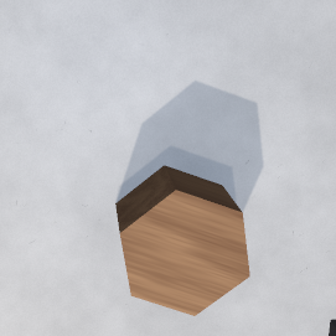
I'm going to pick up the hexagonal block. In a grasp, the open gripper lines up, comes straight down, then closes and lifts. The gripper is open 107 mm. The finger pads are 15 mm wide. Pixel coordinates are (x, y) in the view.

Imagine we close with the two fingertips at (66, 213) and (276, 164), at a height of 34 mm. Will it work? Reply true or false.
false
